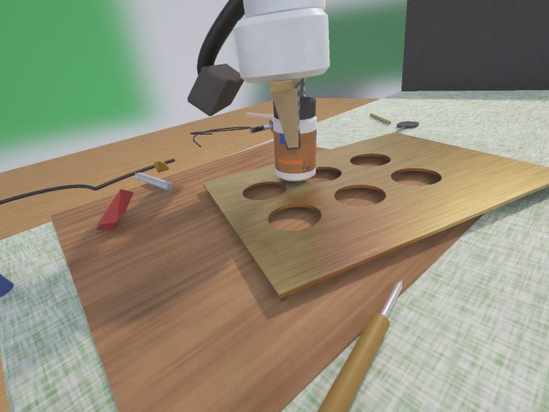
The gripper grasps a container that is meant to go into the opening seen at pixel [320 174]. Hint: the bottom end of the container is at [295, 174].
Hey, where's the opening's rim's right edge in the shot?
[341, 172]

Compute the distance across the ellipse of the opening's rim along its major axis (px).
42

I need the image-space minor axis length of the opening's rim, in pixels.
15

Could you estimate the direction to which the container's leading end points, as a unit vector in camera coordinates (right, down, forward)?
[0.05, 0.88, 0.48]

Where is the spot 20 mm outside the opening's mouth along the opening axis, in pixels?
[319, 151]

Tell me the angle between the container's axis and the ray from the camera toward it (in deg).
67

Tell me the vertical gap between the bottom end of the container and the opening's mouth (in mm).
2

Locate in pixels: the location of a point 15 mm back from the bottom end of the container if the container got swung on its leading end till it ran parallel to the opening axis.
[294, 157]

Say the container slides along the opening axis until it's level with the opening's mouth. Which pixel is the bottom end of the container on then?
[295, 175]

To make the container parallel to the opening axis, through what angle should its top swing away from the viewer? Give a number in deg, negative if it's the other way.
1

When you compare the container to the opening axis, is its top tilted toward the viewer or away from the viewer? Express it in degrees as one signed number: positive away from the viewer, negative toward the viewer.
-1

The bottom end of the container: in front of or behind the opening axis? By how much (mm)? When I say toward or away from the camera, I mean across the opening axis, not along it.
Unclear from this view: probably between 3 mm in front and 8 mm behind. I'd look again from closer, or from another side.

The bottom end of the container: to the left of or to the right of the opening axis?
Left

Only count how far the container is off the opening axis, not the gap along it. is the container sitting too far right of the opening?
no
